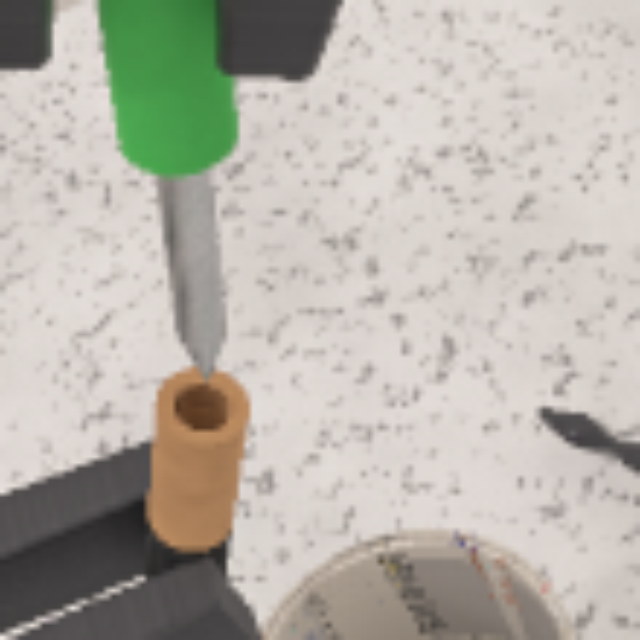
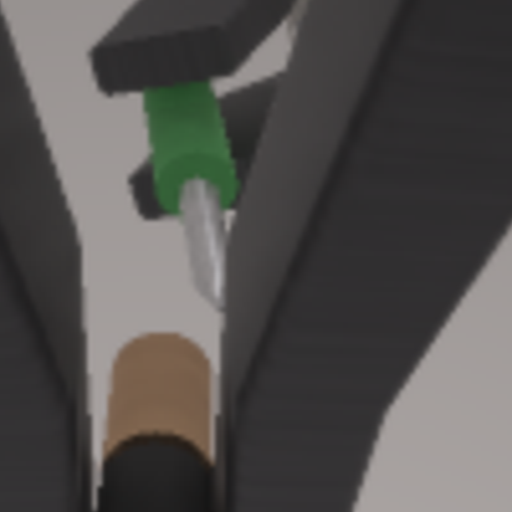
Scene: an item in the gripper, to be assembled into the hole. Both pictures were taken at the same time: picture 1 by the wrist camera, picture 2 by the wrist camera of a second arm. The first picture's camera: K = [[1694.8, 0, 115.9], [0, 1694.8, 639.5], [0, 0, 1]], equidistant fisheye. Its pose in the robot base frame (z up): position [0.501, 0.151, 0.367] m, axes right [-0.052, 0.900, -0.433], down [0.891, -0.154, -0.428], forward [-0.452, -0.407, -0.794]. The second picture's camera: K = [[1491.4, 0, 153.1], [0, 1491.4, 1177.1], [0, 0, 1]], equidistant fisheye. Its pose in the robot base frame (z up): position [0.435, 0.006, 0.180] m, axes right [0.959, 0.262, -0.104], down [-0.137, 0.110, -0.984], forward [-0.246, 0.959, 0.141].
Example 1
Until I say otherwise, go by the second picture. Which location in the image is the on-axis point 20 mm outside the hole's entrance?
(166, 286)

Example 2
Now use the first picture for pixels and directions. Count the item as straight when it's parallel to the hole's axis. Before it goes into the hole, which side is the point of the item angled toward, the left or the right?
It's angled toward the right.

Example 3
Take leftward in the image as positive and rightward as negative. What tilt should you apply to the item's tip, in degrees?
8°

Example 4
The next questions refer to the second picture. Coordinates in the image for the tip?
(220, 308)

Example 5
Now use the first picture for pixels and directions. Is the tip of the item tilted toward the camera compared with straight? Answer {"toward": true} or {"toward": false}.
{"toward": true}

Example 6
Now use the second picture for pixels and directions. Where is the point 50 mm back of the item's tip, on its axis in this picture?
(180, 103)

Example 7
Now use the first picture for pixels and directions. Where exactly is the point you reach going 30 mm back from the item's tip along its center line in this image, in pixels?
(173, 92)

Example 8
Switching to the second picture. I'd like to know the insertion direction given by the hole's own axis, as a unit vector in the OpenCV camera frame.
[-0.02, 0.83, -0.56]

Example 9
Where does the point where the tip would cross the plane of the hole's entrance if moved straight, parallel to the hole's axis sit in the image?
(221, 359)

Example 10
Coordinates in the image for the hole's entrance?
(161, 375)

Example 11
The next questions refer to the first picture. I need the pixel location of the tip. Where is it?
(207, 377)

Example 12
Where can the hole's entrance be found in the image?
(203, 405)

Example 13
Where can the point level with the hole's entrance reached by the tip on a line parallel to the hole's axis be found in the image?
(199, 454)

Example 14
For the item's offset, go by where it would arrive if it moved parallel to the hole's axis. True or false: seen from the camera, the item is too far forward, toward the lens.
True
